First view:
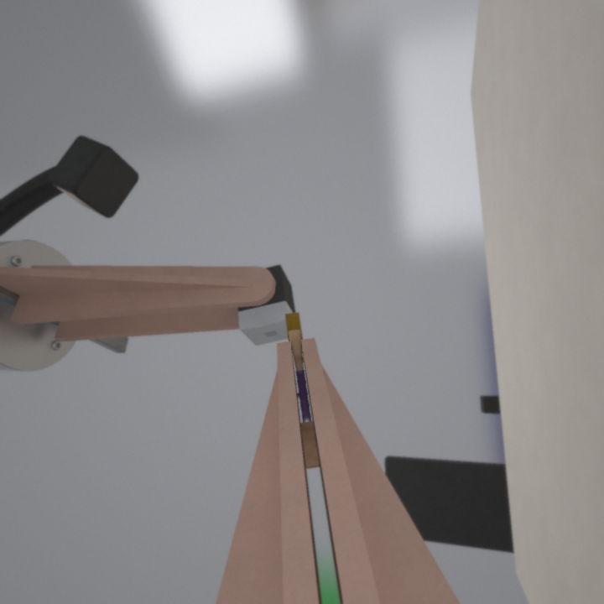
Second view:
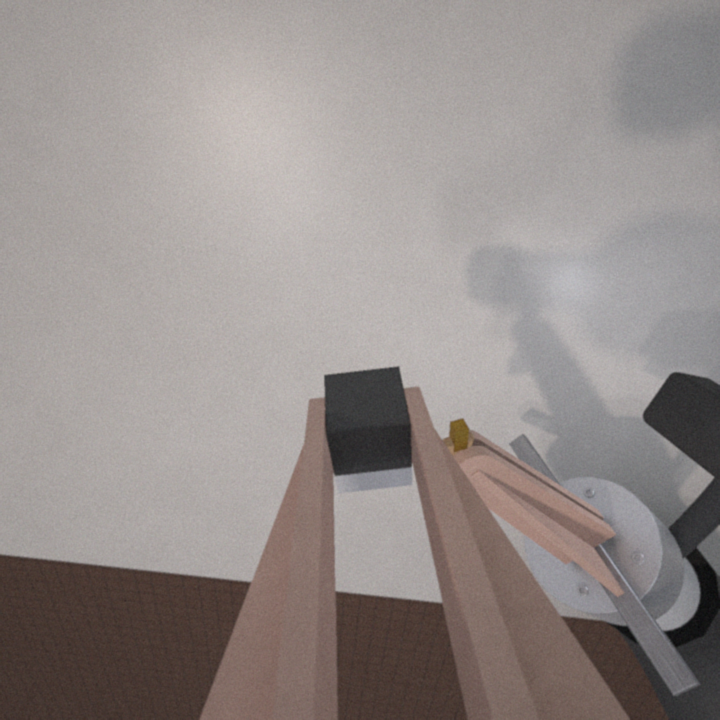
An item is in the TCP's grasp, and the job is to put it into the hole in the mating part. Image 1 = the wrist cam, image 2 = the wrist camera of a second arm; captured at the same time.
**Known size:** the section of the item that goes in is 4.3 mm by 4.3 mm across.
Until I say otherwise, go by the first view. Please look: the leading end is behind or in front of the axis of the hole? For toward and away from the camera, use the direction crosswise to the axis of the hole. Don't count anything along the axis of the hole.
In front
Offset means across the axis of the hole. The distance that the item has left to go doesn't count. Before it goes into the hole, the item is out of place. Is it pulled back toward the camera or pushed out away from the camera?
Pulled back
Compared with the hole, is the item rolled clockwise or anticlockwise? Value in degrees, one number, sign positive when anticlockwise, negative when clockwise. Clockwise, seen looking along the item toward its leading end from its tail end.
-10.3
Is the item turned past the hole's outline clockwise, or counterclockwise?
clockwise
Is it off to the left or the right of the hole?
right
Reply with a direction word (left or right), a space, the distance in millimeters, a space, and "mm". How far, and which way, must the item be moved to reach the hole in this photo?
left 8.0 mm
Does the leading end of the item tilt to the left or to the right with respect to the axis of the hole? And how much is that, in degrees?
Right, 0.5 degrees
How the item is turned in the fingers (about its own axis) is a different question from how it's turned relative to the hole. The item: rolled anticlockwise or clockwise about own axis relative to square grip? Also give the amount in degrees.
0.0 degrees
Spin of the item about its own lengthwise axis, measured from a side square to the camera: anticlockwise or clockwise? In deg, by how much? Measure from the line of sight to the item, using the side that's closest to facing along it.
Can't tell exactly from this view: somewhere between 16.0 degrees clockwise and 18.0 degrees anticlockwise. I'd look again from closer, or from another side.
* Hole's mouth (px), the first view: (271, 333)
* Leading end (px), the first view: (292, 315)
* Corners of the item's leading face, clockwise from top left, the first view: (284, 313), (298, 311), (299, 317), (285, 319)
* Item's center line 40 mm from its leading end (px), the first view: (311, 451)
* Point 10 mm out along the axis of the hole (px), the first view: (274, 358)
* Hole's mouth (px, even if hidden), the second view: (371, 459)
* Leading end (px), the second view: (459, 424)
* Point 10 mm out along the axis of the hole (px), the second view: (374, 481)
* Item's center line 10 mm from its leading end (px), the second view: (457, 445)
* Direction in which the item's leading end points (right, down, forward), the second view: [-0.09, -0.75, -0.65]
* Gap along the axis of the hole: 0.68 cm
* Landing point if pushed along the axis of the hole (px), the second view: (460, 409)
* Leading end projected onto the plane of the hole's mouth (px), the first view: (289, 296)
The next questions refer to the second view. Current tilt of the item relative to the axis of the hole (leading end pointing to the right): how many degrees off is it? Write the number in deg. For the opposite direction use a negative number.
0.0
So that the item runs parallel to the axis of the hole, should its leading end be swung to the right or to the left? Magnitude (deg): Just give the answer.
0.0 degrees
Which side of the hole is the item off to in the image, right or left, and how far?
Right, 24.3 mm
